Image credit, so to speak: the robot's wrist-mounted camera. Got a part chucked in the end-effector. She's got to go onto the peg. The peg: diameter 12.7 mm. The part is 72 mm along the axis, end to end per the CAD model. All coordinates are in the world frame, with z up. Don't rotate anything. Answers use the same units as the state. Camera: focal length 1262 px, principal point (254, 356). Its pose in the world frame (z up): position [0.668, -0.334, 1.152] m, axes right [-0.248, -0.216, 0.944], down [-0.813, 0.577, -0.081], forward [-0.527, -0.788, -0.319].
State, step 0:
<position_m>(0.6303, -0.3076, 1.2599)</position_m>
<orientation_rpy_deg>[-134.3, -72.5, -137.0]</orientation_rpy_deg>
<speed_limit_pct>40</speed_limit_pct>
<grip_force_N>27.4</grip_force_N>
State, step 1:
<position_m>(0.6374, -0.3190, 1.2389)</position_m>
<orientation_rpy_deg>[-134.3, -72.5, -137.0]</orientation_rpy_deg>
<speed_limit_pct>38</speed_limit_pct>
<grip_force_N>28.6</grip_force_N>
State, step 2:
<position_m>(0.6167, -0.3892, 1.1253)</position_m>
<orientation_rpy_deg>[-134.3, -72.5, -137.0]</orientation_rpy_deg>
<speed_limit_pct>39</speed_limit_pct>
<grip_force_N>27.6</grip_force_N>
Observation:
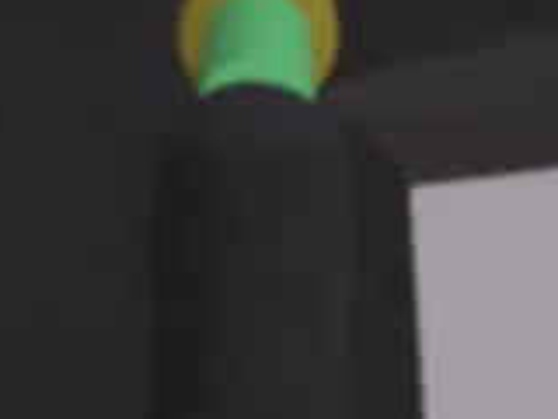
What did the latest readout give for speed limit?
39%
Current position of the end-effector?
(0.6167, -0.3892, 1.1253)
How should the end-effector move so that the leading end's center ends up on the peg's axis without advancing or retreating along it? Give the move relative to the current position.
(0.0001, 0.0000, 0.0001)
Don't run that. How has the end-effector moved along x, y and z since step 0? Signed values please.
(-0.0136, -0.0816, -0.1346)
